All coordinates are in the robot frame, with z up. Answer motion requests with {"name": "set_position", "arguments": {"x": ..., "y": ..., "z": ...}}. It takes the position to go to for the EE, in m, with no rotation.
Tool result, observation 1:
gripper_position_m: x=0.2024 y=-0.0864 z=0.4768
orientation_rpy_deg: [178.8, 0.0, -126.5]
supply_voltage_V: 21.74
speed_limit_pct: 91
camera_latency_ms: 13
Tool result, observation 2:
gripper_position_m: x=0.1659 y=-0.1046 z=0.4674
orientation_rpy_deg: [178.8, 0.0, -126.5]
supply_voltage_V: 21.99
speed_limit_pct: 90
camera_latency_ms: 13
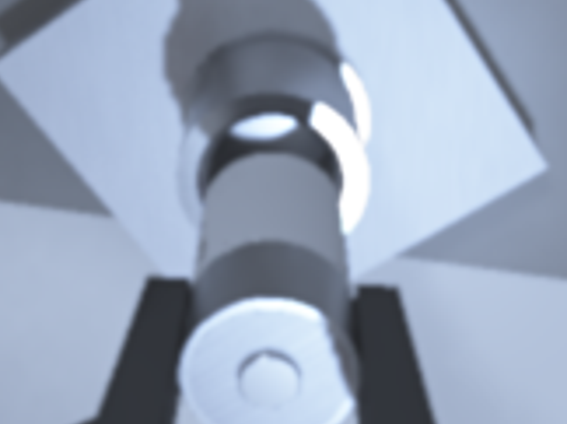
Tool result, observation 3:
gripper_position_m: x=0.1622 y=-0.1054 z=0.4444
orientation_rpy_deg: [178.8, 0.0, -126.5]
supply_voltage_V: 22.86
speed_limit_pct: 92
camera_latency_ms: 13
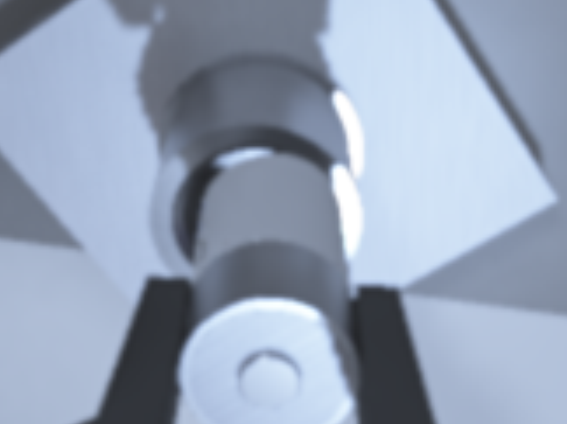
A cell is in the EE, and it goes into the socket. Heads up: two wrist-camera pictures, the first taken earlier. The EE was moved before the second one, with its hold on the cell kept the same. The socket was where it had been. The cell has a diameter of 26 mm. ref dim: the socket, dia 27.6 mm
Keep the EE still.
{"name": "set_position", "arguments": {"x": 0.1622, "y": -0.1054, "z": 0.4444}}

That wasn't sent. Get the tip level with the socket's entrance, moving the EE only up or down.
{"name": "set_position", "arguments": {"x": 0.1622, "y": -0.1054, "z": 0.4382}}

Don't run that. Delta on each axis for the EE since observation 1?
x=-0.0402 y=-0.0190 z=-0.0324
